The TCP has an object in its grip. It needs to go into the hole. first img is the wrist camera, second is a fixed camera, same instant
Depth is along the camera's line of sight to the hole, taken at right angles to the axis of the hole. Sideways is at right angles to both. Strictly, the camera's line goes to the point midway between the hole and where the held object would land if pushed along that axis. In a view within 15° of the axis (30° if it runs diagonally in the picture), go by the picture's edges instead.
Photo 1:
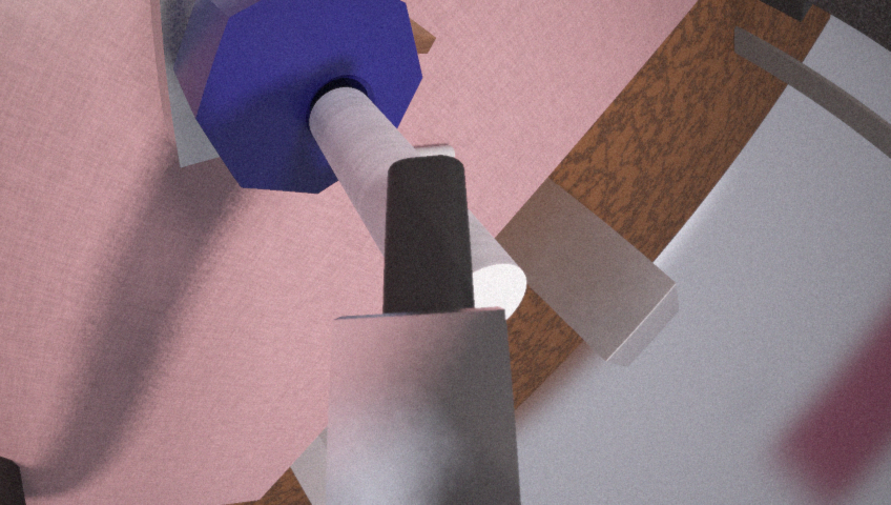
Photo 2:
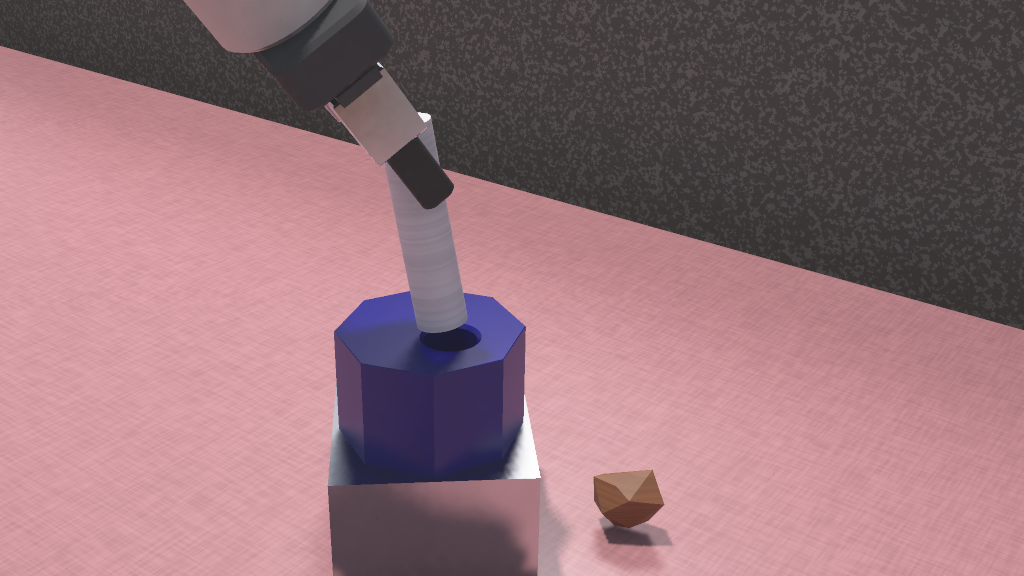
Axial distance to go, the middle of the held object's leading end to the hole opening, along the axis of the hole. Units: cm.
0.8 cm
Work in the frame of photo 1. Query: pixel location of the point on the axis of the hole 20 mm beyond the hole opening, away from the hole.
[364, 132]
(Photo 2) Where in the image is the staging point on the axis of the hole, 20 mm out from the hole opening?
[450, 300]
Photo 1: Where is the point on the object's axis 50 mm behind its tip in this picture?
[390, 184]
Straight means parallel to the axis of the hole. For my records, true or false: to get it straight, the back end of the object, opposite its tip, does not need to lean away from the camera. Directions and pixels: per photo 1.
False
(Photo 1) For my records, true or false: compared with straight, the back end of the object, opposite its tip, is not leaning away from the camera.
True
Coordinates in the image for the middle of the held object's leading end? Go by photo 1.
[341, 118]
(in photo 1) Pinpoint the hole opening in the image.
[341, 110]
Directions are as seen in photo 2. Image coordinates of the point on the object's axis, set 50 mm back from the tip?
[424, 227]
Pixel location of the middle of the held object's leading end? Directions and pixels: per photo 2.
[442, 321]
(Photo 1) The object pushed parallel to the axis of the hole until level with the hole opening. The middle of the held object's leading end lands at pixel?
[332, 109]
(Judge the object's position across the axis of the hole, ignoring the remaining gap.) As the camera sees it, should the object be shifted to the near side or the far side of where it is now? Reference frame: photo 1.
the far side
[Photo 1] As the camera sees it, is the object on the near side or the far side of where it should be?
the near side
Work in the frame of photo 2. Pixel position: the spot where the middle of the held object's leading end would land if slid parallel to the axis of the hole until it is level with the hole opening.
[442, 335]
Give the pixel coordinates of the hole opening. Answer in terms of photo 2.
[450, 336]
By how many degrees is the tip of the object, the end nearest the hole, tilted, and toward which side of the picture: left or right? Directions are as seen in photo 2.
9° to the right
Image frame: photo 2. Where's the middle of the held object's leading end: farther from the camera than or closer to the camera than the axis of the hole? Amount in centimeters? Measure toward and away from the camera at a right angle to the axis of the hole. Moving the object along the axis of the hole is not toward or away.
farther, 0.1 cm
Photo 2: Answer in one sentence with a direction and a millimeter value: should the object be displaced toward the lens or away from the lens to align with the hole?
It should be displaced 1 mm toward the lens.
